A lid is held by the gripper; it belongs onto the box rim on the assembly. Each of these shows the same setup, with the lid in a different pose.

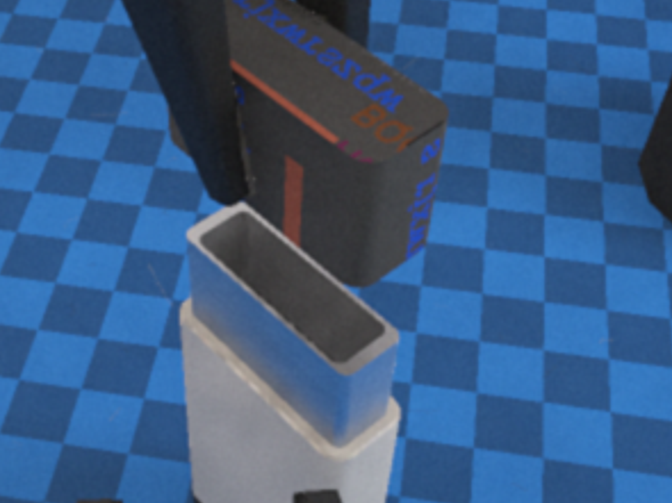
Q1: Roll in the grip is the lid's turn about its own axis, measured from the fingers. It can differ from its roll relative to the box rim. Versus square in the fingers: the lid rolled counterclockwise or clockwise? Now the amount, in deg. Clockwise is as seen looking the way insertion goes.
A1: 0 degrees

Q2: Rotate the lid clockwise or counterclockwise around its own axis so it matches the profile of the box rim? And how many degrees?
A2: 0 degrees

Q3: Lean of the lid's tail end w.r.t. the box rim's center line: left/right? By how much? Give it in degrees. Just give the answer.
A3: 0 degrees

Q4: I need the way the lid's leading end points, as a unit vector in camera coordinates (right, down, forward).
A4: [0.01, 0.66, 0.75]

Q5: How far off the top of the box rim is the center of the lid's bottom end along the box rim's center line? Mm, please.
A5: 27 mm

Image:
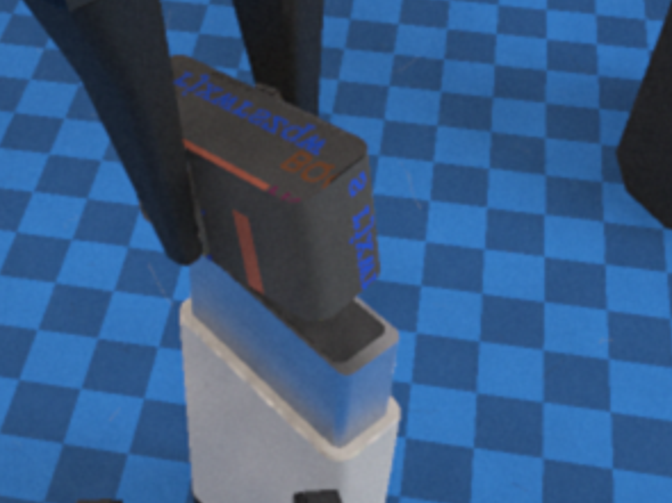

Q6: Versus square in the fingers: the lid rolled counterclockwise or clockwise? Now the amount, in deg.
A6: Counterclockwise, 3 degrees

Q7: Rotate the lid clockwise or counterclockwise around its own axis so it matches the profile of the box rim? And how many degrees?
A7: Clockwise, 4 degrees

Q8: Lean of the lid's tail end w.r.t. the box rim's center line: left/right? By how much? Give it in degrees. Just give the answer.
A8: Left, 9 degrees

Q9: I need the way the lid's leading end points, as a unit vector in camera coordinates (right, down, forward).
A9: [0.17, 0.71, 0.68]

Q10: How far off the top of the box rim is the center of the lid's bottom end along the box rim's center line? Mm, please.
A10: 8 mm

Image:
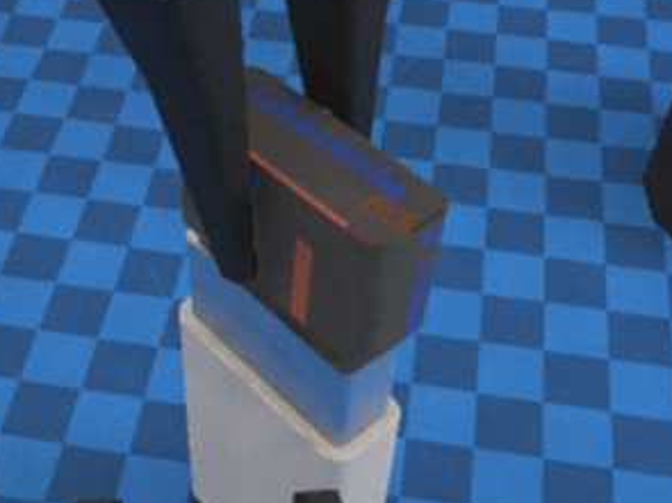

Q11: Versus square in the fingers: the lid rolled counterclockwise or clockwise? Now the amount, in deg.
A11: 0 degrees

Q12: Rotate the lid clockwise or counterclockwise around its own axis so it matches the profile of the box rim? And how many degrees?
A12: 0 degrees

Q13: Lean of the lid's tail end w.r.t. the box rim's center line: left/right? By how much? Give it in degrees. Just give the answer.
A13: Right, 2 degrees

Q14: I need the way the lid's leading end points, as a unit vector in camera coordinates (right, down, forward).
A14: [-0.03, 0.72, 0.70]

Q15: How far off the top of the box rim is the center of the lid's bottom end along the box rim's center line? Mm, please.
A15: 7 mm

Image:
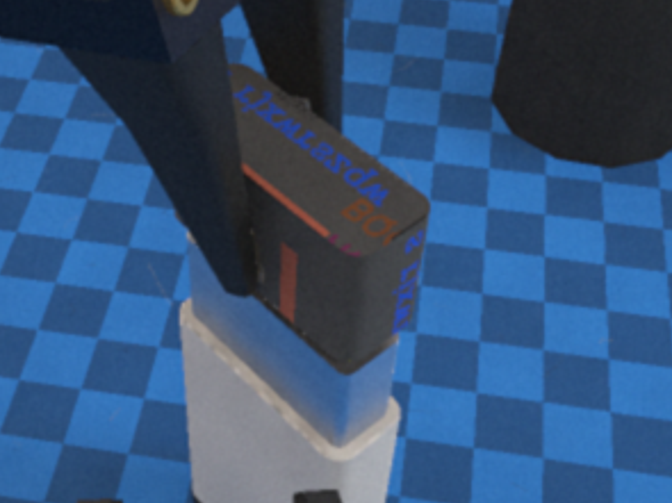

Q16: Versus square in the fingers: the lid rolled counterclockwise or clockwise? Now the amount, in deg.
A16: Clockwise, 17 degrees

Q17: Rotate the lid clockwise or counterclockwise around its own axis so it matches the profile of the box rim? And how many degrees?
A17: 0 degrees

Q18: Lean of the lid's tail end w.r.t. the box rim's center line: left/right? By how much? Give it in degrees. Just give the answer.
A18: 0 degrees

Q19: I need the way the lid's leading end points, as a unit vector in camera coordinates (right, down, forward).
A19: [0.01, 0.66, 0.75]

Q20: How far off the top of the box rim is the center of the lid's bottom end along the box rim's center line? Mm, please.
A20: 6 mm

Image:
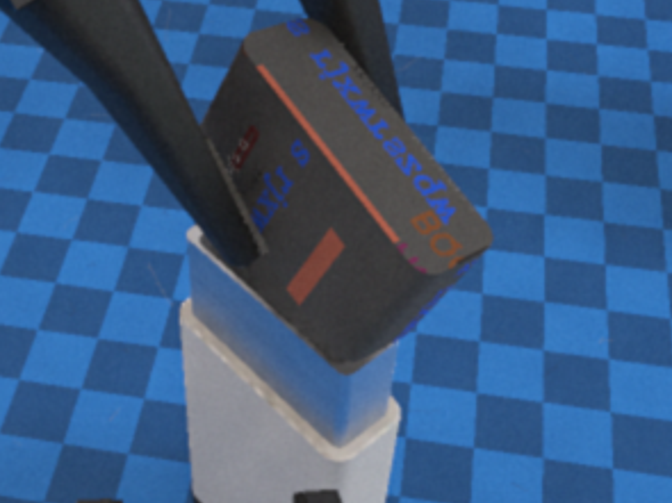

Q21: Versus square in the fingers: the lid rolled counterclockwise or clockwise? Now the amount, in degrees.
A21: Clockwise, 6 degrees

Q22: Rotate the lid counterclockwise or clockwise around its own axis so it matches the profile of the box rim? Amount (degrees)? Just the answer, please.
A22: Counterclockwise, 3 degrees

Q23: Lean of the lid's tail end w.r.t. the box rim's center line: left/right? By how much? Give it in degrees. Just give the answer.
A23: Right, 21 degrees

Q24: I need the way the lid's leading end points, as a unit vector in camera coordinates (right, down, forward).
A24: [-0.34, 0.54, 0.77]

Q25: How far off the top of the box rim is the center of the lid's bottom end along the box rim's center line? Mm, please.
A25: 17 mm

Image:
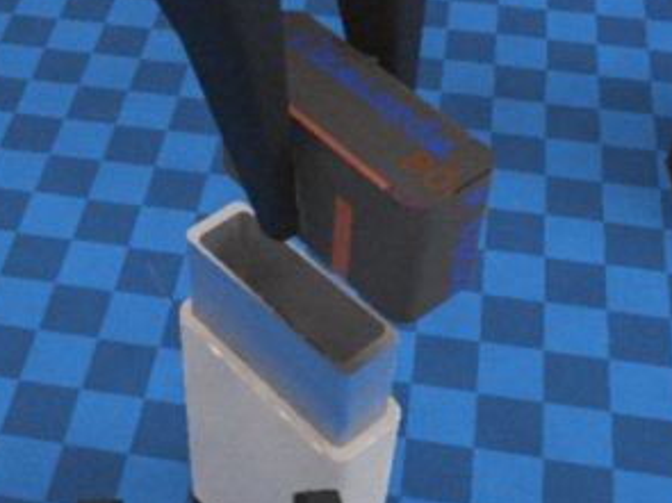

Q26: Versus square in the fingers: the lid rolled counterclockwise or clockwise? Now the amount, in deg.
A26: Clockwise, 3 degrees

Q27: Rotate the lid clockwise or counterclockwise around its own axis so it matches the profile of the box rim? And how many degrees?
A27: Counterclockwise, 3 degrees

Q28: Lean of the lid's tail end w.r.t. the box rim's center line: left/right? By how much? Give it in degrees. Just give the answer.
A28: 0 degrees

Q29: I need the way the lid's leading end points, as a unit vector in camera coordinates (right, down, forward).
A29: [0.02, 0.65, 0.76]

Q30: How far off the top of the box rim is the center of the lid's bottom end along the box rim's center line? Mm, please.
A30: 18 mm

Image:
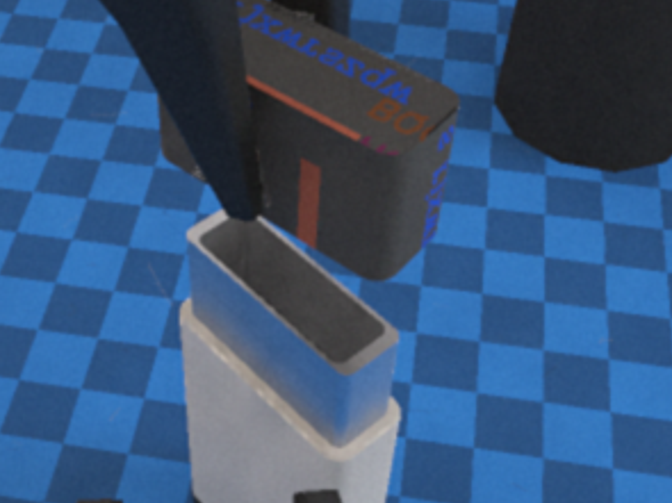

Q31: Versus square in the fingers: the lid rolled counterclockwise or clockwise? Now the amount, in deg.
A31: Clockwise, 7 degrees

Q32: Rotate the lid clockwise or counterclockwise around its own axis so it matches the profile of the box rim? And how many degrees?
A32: Clockwise, 9 degrees

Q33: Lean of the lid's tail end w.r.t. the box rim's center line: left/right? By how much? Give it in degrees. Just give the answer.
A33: 0 degrees

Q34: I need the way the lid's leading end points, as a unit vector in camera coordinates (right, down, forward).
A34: [0.01, 0.67, 0.74]

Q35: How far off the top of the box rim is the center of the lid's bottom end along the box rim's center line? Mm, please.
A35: 26 mm

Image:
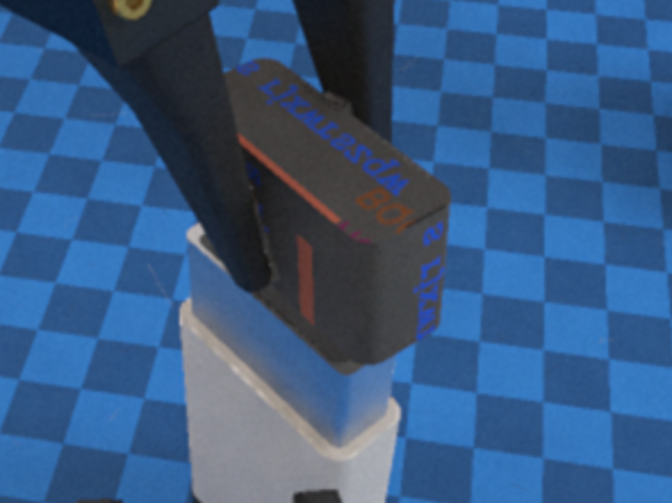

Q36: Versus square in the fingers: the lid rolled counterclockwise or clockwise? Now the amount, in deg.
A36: Clockwise, 5 degrees

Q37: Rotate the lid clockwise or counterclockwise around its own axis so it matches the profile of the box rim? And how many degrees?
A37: Counterclockwise, 6 degrees

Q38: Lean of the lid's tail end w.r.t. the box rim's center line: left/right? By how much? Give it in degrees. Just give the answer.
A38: Left, 4 degrees

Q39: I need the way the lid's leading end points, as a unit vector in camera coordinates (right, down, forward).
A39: [0.07, 0.72, 0.70]

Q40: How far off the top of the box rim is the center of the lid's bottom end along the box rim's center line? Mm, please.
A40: 12 mm
